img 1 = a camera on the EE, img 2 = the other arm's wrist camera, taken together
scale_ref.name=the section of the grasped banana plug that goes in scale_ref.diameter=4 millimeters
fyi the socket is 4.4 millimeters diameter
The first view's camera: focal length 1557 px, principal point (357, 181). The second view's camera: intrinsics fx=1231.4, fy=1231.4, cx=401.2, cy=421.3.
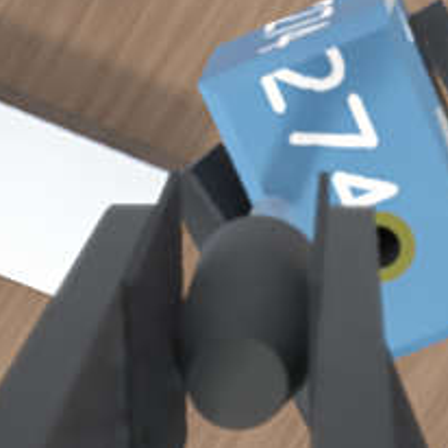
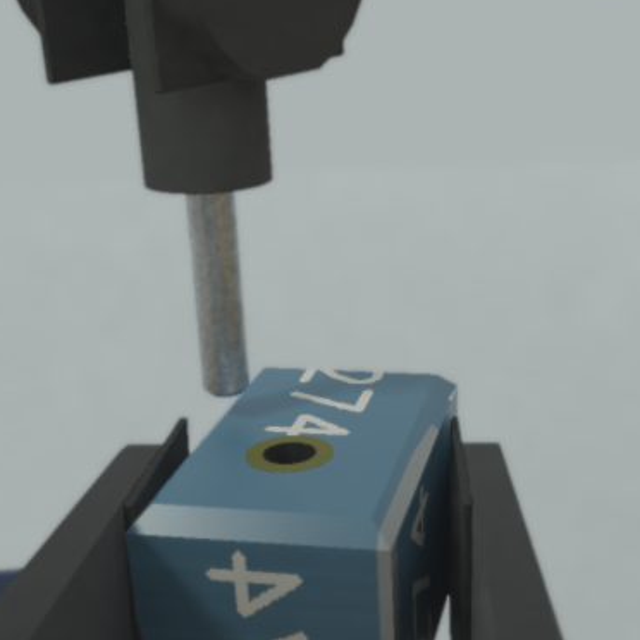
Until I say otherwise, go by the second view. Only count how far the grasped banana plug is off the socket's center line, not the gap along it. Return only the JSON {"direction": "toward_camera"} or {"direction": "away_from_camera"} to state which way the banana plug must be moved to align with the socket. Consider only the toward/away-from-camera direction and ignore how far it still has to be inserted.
{"direction": "toward_camera"}
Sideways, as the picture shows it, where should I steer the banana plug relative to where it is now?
Further right
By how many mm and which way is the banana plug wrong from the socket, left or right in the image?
4.7 mm left
